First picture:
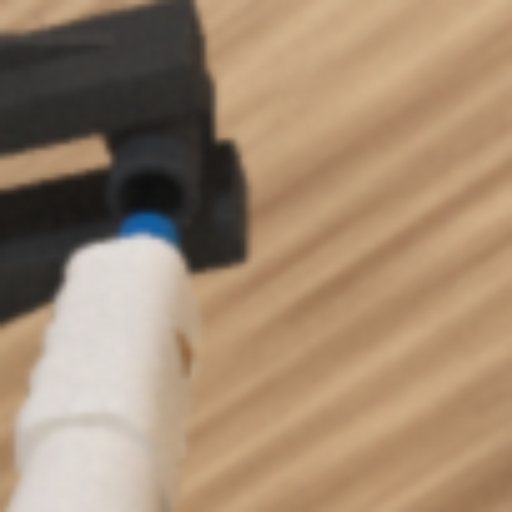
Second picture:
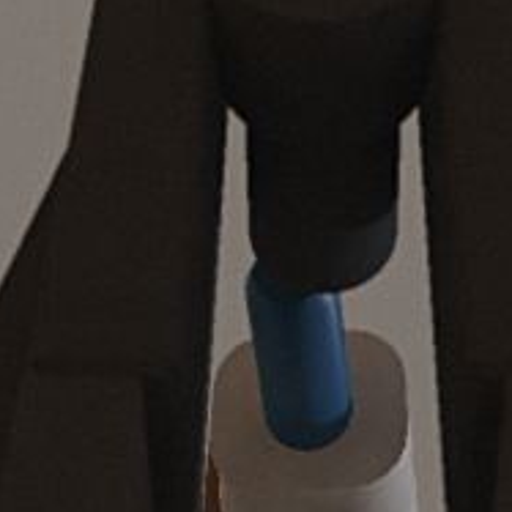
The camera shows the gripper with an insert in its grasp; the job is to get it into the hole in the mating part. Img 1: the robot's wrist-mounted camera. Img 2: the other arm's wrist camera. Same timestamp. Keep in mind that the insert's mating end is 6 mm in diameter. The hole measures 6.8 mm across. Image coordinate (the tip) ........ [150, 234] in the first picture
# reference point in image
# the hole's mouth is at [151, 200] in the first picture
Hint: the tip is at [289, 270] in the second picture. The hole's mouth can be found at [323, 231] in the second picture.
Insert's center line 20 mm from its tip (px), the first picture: [124, 344]
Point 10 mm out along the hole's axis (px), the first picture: [146, 255]
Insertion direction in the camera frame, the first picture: [0.04, -0.46, 0.89]
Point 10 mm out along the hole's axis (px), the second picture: [323, 333]
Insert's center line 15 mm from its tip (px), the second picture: [310, 423]
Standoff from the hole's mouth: 3 mm
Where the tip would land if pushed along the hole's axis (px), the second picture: [288, 239]
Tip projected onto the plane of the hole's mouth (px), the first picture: [151, 219]
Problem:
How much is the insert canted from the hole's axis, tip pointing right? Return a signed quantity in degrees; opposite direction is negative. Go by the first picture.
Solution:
4
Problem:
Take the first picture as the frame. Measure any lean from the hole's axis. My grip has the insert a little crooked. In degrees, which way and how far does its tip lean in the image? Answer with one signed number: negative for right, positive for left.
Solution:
-4°
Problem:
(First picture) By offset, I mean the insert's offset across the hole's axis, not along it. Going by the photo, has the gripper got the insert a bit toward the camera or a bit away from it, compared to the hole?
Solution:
A bit away from the camera, 2 mm.
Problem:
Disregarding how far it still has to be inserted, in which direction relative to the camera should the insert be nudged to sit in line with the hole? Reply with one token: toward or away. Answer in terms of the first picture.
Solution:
toward
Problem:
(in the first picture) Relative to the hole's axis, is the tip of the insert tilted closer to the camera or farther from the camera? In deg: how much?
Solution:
4° farther
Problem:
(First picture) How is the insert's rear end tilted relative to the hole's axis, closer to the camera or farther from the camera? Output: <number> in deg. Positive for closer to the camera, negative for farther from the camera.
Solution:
4
